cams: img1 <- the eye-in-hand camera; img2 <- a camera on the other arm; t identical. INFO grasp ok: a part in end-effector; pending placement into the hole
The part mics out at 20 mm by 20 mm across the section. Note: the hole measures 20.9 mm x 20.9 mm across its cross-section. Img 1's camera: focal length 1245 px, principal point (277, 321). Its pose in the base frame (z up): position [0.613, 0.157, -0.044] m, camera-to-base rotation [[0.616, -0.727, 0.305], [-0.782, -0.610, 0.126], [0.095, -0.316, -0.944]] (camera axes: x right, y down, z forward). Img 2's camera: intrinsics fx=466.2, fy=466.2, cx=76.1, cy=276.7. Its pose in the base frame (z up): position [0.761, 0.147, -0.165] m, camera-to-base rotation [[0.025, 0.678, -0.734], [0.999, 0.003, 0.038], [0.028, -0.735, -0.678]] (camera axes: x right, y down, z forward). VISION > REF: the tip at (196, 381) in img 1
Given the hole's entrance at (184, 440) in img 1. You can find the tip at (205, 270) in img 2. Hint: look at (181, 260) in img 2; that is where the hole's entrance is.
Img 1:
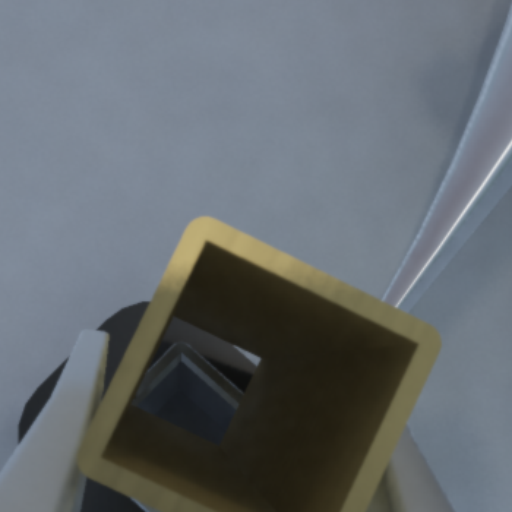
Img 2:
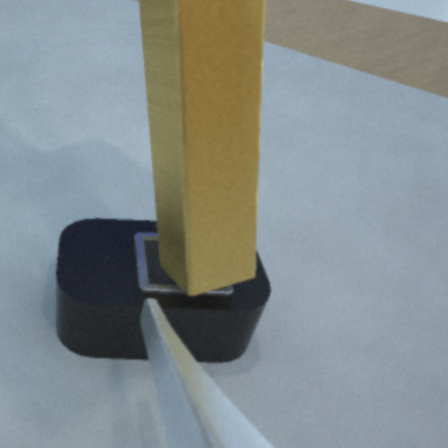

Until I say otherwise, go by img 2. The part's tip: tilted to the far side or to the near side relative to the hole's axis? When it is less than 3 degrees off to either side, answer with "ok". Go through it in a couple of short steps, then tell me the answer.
If it were straight, the part would be seen about 51° from end-on
It's seen about 59° from end-on
Its top leans 59 - 51 = 8° to the far side, so its tip points to the near side
=> Near side
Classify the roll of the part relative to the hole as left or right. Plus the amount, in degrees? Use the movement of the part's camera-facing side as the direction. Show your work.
Across its tip, its midline runs from (172, 279) to (237, 260)
Matched to the hole, that would run from (169, 274) to (241, 265)
So it's rolled about 17° right
=> Right, 17 degrees
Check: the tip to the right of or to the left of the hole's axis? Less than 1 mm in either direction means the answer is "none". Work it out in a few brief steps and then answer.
Tip at (205, 270), hole at (181, 260)
Gap along the axis ≈ 3.8 mm
Pushed straight in, it lands at (202, 279)
Its miss has a component of 25.9 px right
Scale that way ≈ 3.46 px/mm
Offset = 25.9 / 3.46 = 7.5 mm
=> Right
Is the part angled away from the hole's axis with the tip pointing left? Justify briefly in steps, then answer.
Tip at (205, 270)
50 mm back along its center line: (200, 84)
If it were straight, that would be at (256, 94)
The difference has a component of 57.2 px left
At about 4.64 px/mm, that's 57.2 / 4.64 = 12.3 mm
Its top leans asin(12.3 / 50) = 14° that way, so its tip points right
=> No
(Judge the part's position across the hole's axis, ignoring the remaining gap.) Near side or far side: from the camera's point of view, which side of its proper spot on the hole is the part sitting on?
Near side
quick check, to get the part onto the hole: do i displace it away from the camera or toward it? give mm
away from the camera, 6.5 mm
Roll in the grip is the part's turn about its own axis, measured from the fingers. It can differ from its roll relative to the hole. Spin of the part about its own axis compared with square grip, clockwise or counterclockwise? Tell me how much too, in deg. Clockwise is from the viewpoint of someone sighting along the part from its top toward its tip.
Clockwise, 18 degrees
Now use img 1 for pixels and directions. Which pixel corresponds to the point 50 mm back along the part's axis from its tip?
(209, 384)
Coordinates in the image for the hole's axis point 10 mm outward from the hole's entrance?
(186, 427)
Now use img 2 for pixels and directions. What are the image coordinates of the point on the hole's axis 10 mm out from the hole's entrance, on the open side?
(187, 233)
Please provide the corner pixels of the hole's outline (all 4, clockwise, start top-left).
(143, 237), (209, 240), (222, 285), (149, 282)
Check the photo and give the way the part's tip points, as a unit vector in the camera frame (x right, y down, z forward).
[0.16, 0.85, 0.50]
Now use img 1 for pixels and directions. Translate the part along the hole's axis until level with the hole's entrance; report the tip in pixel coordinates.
(195, 386)
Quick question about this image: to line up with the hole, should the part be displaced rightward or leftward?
It should be displaced leftward.
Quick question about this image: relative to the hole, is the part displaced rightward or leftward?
It's displaced rightward.
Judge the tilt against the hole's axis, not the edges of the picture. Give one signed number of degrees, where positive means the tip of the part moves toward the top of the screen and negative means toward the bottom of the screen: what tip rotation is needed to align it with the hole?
-16
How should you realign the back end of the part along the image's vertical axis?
Tilt it up
